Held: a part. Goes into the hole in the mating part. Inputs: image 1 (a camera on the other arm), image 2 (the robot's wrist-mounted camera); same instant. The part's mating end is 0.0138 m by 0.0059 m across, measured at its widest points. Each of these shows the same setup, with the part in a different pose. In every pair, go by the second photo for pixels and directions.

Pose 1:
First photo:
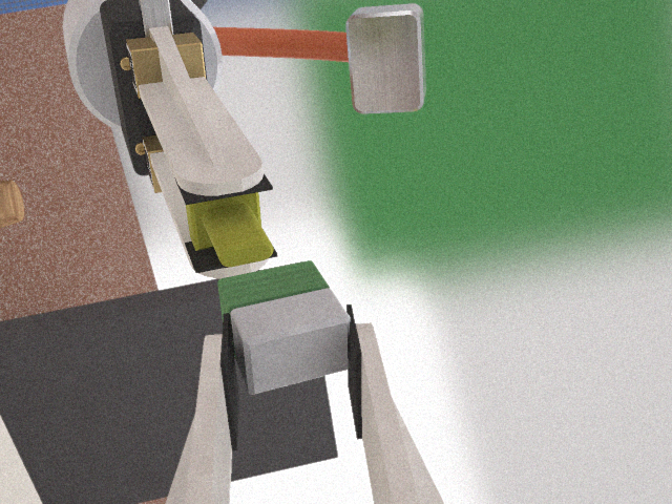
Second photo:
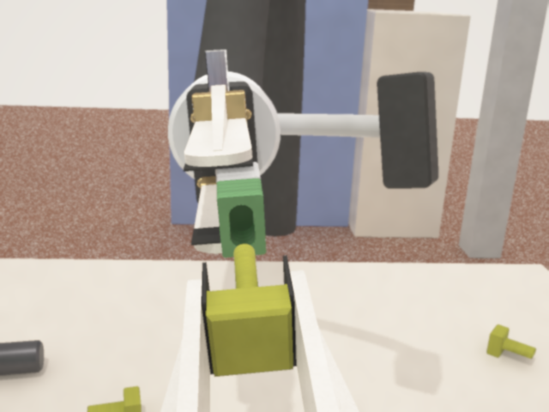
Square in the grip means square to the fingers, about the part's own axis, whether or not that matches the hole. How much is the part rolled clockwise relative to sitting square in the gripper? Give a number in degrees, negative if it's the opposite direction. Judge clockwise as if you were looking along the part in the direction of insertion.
0

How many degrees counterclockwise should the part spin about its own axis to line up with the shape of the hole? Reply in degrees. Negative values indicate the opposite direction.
0

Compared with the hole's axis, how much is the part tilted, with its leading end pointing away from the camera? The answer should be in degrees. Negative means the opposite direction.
0

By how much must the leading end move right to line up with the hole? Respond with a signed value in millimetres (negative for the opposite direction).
0.0

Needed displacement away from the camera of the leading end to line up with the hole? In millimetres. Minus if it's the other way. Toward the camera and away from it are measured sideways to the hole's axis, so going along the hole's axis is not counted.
0.0

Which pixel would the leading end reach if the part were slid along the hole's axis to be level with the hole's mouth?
[242, 227]

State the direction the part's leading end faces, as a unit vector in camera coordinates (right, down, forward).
[-0.09, -0.49, 0.87]

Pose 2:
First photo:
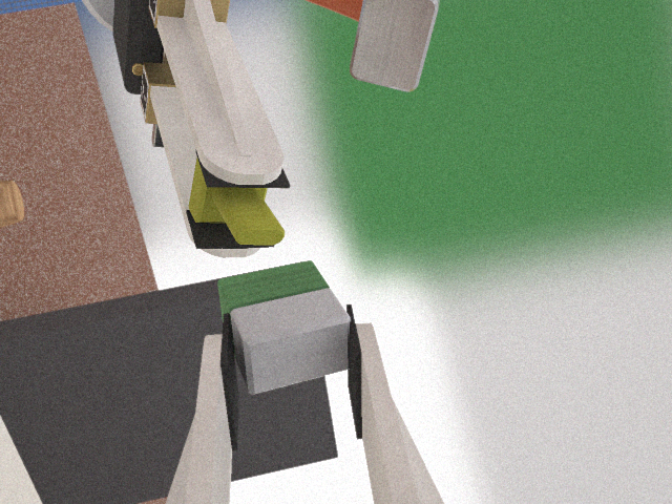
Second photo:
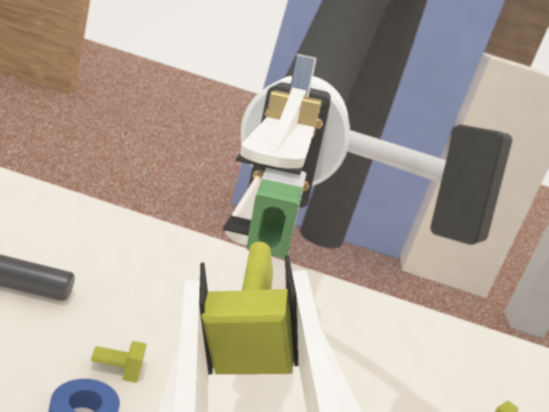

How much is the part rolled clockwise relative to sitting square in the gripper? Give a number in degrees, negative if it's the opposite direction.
-4

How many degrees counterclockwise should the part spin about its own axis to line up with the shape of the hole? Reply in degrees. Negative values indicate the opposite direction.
-15

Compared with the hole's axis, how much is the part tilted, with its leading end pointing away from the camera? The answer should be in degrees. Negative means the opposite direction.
-3

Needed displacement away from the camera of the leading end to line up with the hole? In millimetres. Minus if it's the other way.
5.5

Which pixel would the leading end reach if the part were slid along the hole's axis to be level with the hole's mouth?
[275, 213]

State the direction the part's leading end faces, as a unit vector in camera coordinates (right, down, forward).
[0.08, -0.54, 0.84]

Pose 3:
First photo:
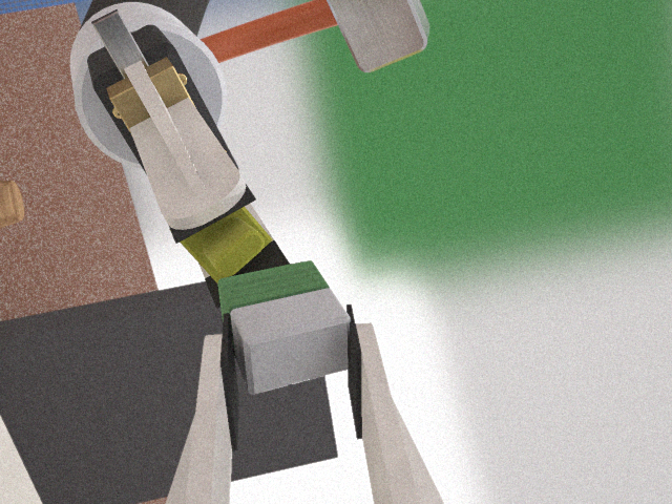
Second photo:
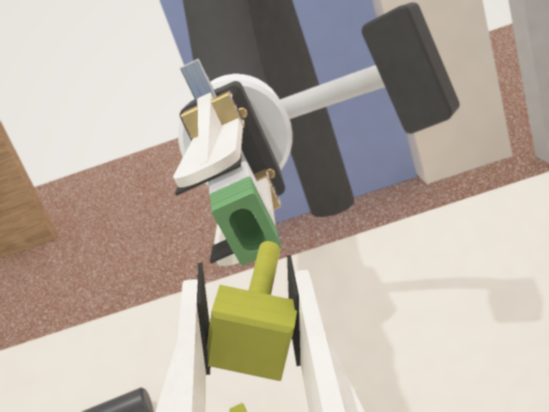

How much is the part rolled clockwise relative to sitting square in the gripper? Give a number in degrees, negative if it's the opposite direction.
10

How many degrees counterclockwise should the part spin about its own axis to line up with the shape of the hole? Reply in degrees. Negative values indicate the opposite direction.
31

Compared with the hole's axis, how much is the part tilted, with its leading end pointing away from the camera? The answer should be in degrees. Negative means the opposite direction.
-4

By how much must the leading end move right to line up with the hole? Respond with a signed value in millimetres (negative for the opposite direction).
-4.1

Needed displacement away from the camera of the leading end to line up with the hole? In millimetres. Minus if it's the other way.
-1.7

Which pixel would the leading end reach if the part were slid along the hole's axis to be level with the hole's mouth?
[261, 232]

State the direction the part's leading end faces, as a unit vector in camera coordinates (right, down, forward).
[0.14, -0.57, 0.81]

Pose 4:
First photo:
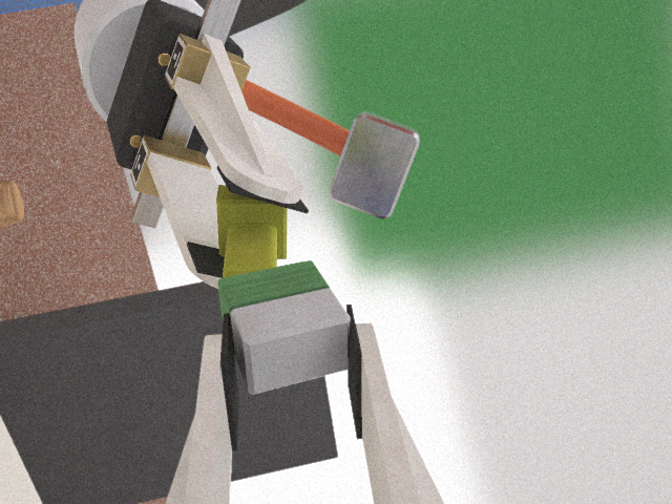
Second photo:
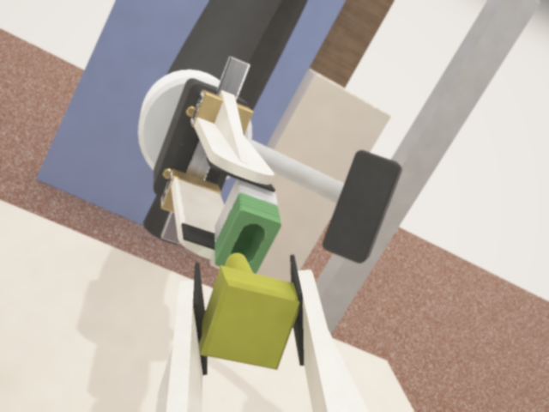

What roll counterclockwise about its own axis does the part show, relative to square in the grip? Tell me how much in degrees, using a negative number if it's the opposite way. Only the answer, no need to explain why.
-22

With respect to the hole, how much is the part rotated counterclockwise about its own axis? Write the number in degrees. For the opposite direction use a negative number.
3

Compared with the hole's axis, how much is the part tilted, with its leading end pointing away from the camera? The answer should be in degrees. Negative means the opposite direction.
14

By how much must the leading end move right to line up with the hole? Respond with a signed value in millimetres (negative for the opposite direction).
5.4

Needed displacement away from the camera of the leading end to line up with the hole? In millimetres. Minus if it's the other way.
2.5

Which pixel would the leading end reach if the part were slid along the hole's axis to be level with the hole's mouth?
[230, 239]

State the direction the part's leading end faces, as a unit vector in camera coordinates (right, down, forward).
[-0.22, -0.25, 0.94]

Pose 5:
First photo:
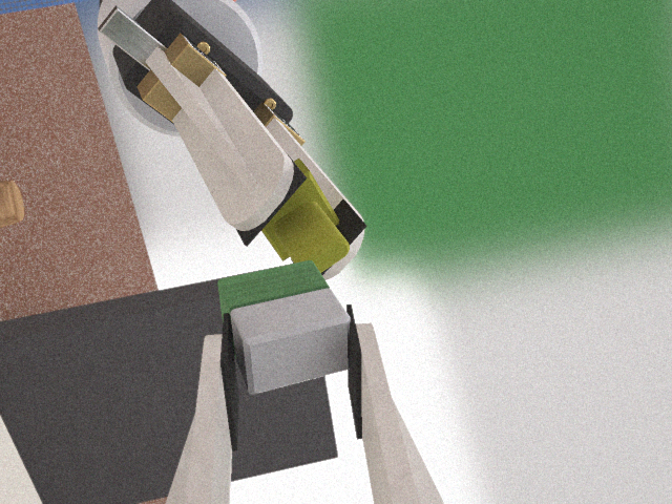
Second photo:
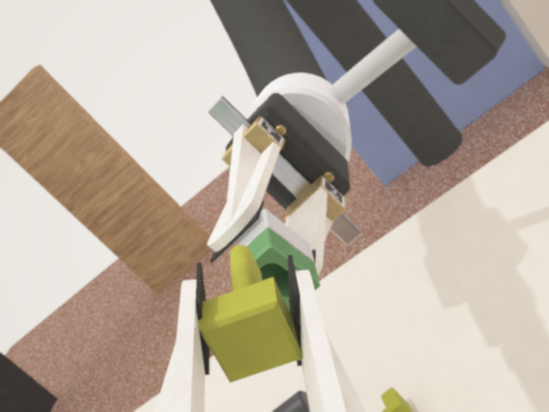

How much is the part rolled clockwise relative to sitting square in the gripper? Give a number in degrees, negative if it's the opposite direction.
-18

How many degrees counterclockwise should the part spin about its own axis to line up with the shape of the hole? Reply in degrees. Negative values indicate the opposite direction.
26

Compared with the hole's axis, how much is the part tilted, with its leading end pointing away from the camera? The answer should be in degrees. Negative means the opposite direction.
0

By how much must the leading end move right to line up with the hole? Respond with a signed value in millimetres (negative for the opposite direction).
9.5

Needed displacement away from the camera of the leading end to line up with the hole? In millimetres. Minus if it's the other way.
13.4

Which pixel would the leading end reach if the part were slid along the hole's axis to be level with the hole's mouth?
[244, 248]

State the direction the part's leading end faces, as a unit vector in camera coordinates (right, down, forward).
[-0.09, -0.49, 0.87]
